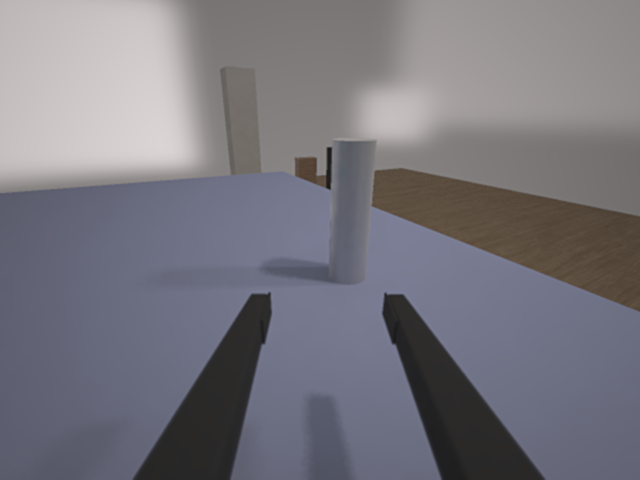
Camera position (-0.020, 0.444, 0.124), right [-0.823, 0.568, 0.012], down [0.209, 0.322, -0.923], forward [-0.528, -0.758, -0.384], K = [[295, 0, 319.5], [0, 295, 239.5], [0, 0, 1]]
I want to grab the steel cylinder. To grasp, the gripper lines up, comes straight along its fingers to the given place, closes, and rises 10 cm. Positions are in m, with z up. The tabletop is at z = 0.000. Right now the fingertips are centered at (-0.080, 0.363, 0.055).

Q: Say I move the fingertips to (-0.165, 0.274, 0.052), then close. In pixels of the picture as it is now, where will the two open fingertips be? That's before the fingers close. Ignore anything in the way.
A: (319, 215) and (376, 216)

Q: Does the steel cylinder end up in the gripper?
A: Yes

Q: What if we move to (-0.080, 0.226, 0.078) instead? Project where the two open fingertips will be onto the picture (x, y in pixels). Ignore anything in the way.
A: (185, 184) and (248, 185)

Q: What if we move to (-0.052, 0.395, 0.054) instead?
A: (229, 394) and (394, 393)

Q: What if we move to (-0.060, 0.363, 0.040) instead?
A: (227, 350) and (343, 351)
